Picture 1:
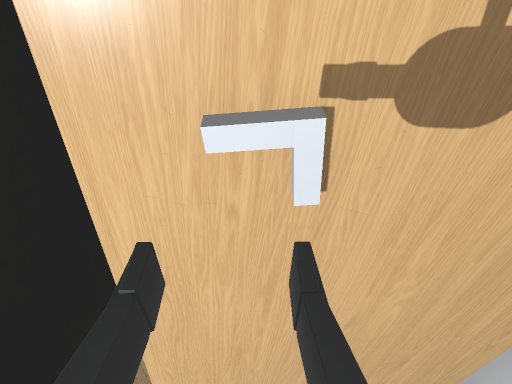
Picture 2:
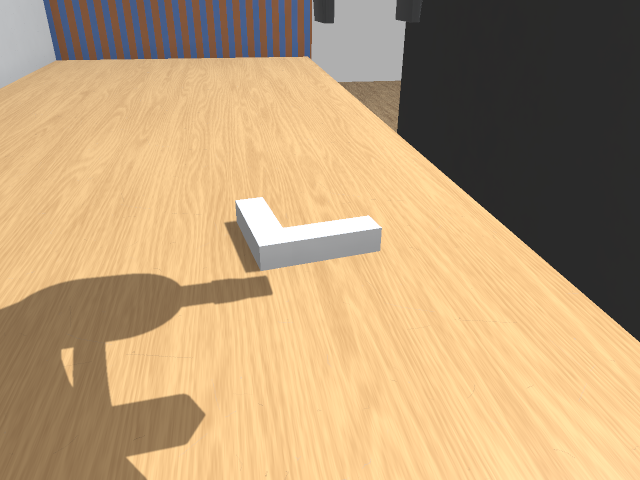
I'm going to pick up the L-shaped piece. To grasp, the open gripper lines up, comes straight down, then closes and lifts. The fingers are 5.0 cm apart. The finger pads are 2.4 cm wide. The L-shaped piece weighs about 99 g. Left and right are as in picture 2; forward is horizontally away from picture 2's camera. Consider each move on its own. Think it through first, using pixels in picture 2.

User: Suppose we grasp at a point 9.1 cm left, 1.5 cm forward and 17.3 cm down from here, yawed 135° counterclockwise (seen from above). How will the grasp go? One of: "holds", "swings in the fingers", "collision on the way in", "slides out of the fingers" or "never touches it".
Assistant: Open fingertips: [219, 241] and [268, 256]
Their height above the table: 1.5 cm
Way in: a finger hits the L-shaped piece at [282, 242].
Answer: collision on the way in

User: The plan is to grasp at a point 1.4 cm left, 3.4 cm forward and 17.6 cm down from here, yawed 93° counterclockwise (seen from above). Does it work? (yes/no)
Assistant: Open fingertips: [327, 229] and [346, 255]
Their height above the table: 1.2 cm
Way in: clear.
The fingers overlap it by 1.1 cm from their tips.
Width at the pads: 2.7 cm
Once gripped, the pads press on it head-on.
Weight: about 99 g
Center of mass: [292, 234], 3.8 cm horizontally from the middle of where it's gripped
The pads can hold that.
Answer: yes

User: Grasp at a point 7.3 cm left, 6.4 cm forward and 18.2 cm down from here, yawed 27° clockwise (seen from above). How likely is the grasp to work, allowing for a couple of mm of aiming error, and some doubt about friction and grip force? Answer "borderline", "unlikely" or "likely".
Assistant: Open fingertips: [245, 228] and [297, 234]
Their height above the table: 0.6 cm
Way in: a finger hits the L-shaped piece at [247, 206].
Answer: unlikely

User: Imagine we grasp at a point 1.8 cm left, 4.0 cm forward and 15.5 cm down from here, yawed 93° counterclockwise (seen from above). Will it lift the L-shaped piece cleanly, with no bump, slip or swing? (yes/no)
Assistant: Open fingertips: [323, 205] and [342, 228]
Their height above the table: 3.3 cm
Way in: clear.
Between the pads: nothing. They close 1.0 cm short of it.
Answer: no

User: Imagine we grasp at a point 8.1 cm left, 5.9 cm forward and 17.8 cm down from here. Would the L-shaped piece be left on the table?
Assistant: Open fingertips: [233, 233] and [288, 227]
Their height above the table: 0.9 cm
Way in: clear.
The fingers overlap it by 1.3 cm from their tips.
Width at the pads: 2.8 cm
Once gripped, the pads press on it head-on.
Weight: about 99 g
Center of mass: [292, 234], 3.2 cm horizontally from the middle of where it's gripped
The pads can hold that.
Answer: No.

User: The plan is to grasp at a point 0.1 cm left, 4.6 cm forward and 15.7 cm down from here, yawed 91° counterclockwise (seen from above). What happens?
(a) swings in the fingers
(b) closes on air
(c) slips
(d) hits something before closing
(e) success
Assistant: Open fingertips: [342, 204] and [362, 228]
Their height above the table: 3.1 cm
Way in: clear.
Between the pads: nothing. They close 0.8 cm short of it.
Answer: b

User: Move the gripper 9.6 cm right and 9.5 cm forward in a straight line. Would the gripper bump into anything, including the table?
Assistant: Path of the gripper's tip: [366, 21] to [476, 14]
Height above the table: 18.8 cm to 18.8 cm
Nothing is in the way.
Answer: No.

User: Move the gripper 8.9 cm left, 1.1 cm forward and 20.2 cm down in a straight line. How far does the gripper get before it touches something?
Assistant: Path of the gripper's tip: [366, 21] to [246, 281]
Height above the table: 18.8 cm to -1.5 cm
After 18.1 cm, a finger hits the L-shaped piece at [297, 232].
Answer: About 18.1 cm
